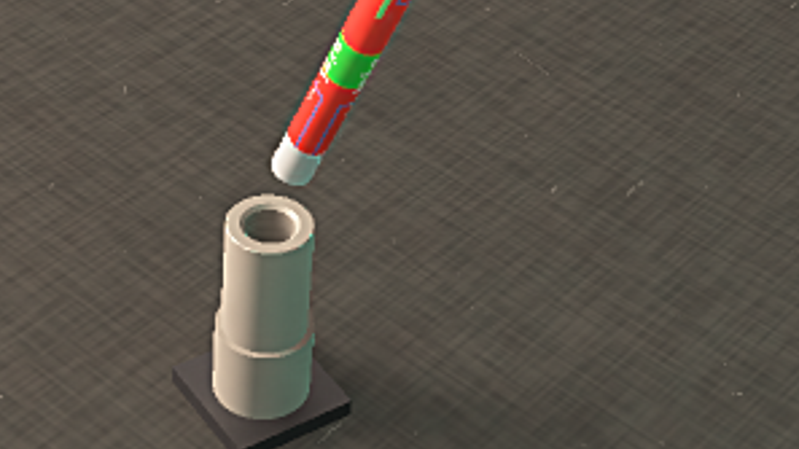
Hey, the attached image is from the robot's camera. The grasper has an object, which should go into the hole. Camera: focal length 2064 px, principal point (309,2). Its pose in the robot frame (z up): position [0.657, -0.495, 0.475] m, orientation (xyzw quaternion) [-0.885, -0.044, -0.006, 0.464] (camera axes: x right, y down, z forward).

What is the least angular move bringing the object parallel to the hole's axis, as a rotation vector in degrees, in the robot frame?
[-5, -19, 0]

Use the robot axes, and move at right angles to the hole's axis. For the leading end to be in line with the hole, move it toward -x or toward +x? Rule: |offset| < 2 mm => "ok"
-x

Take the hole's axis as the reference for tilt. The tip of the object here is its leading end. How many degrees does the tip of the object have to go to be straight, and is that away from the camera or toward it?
6.4°, toward the camera

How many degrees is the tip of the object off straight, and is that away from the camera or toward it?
6.4°, away from the camera

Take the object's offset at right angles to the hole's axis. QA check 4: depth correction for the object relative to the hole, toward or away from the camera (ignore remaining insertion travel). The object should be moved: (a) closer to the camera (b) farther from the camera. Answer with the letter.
b

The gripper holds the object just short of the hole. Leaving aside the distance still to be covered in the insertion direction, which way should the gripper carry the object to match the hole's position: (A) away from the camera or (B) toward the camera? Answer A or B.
A

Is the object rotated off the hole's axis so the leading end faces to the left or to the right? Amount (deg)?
18.4 deg left
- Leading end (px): (290,171)
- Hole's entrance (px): (269,223)
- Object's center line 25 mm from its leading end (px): (321,114)
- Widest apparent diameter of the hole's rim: 52 px
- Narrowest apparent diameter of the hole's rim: 34 px
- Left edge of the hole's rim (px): (243,221)
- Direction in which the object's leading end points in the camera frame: [-0.36, 0.70, 0.62]
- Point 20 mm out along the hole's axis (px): (272,171)
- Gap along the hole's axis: 22.9 mm
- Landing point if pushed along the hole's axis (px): (286,231)
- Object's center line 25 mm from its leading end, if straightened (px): (294,102)
